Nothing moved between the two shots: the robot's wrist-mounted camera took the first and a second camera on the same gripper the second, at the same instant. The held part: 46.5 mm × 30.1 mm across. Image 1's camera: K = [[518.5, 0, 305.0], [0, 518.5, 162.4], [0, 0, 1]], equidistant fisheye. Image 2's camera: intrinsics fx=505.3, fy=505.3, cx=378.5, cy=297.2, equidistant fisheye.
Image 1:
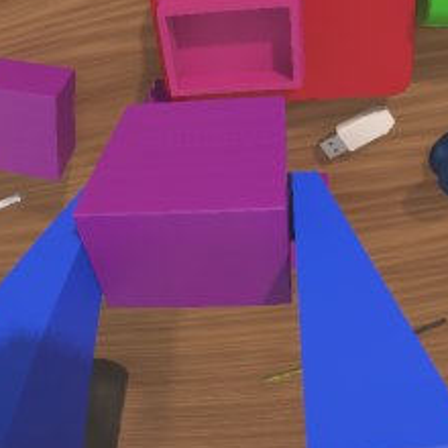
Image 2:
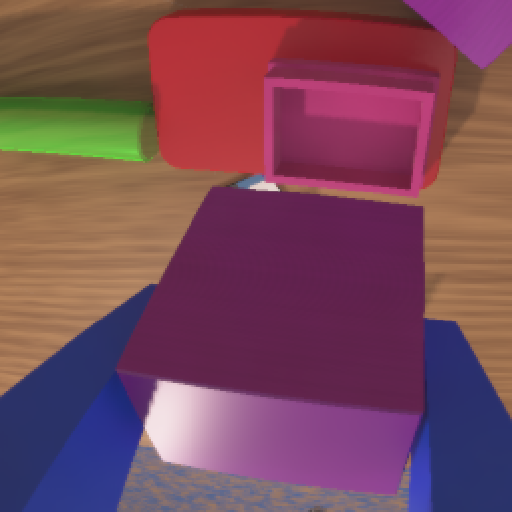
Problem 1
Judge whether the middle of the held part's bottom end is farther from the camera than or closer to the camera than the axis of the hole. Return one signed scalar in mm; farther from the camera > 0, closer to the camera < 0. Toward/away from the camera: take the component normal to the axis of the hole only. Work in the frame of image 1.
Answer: 1.4
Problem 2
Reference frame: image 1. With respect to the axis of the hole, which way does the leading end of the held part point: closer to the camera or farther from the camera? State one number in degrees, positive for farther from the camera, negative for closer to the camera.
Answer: 3
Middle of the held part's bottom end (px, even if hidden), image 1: (210, 143)
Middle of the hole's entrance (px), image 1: (230, 49)
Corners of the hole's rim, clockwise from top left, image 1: (165, 16), (289, 6), (293, 81), (177, 89)
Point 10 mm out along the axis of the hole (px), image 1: (228, 59)
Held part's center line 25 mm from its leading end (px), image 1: (199, 193)
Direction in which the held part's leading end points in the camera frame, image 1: [-0.04, -0.55, 0.83]
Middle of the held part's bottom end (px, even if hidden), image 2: (314, 247)
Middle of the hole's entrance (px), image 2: (343, 138)
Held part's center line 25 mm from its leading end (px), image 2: (295, 326)
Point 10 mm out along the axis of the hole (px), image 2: (339, 150)
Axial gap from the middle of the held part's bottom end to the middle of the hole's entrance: 66.7 mm
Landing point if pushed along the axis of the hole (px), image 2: (348, 136)
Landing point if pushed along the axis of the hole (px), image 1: (227, 51)
